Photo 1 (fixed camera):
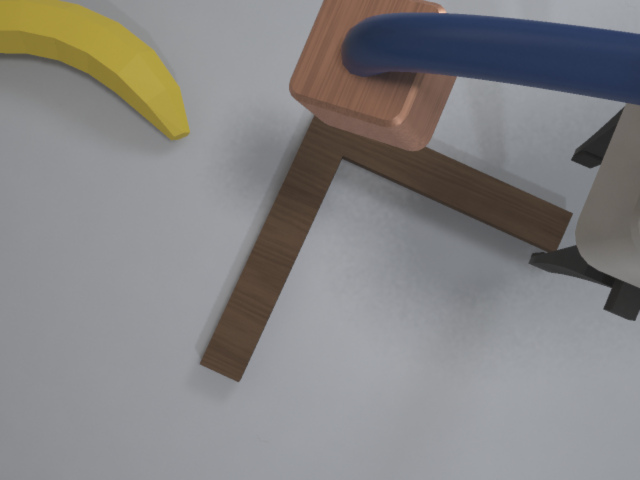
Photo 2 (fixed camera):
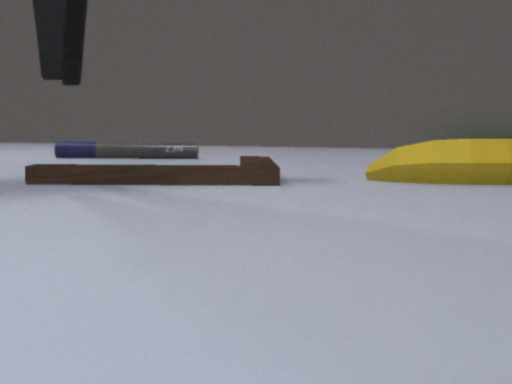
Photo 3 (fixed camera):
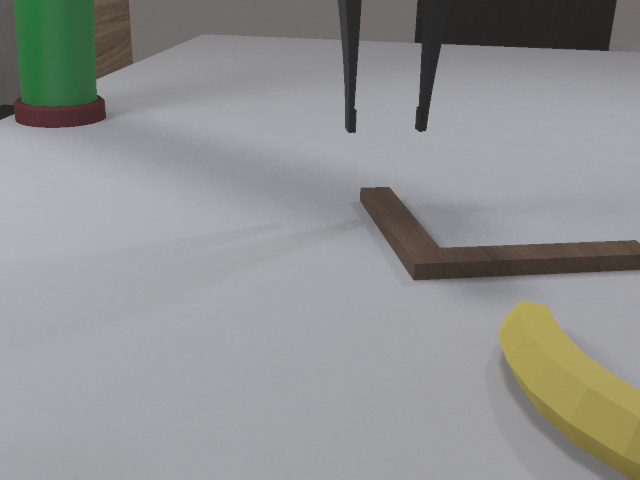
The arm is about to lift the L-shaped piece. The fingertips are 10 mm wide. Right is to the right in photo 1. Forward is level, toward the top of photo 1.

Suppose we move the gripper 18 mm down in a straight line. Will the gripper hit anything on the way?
No.
